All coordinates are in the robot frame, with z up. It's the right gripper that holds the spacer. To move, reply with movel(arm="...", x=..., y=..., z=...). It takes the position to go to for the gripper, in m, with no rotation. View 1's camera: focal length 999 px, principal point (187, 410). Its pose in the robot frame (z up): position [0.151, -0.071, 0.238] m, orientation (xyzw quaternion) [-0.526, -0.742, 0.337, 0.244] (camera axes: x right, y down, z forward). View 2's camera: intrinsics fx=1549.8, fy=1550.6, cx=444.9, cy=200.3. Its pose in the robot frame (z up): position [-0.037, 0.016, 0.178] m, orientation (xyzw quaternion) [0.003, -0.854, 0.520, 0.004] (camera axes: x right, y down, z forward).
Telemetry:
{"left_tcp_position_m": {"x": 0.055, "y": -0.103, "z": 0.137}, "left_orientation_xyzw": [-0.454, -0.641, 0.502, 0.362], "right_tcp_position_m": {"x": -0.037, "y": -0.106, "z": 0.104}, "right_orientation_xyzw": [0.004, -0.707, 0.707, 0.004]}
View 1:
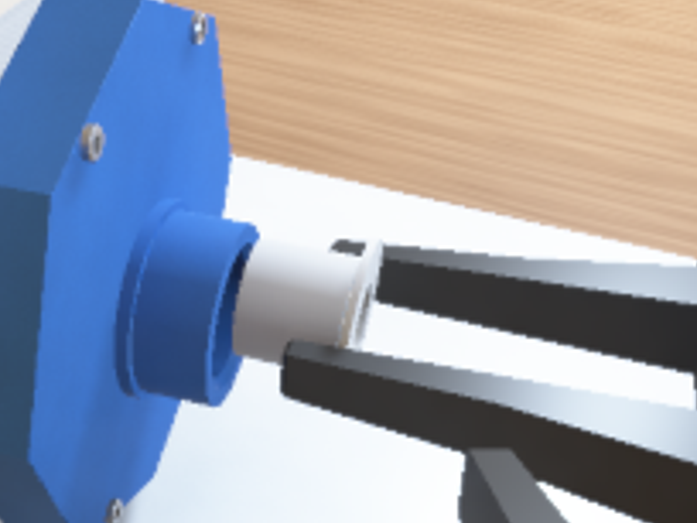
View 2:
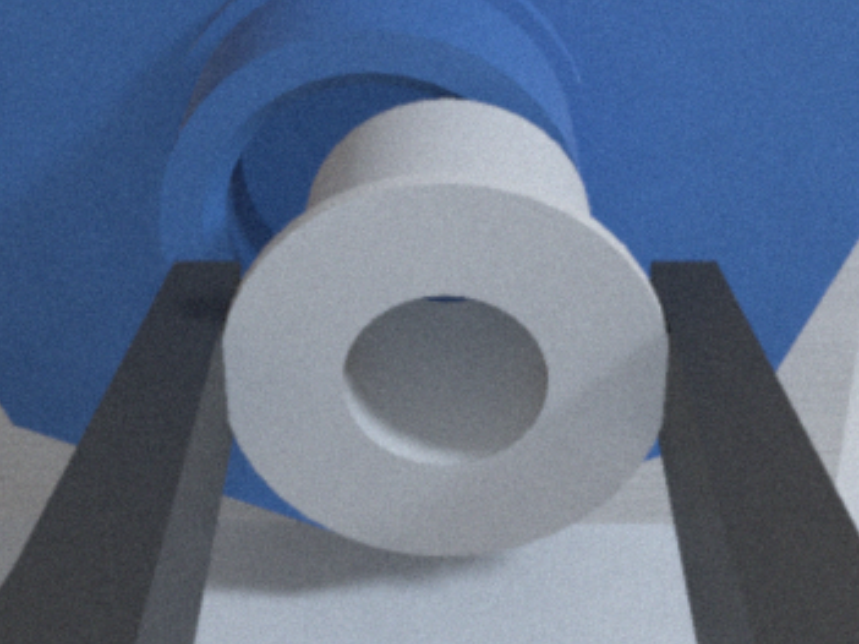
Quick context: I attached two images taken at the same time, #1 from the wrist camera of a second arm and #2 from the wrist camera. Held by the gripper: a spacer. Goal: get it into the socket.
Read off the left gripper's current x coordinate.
0.055
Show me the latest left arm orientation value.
[-0.454, -0.641, 0.502, 0.362]
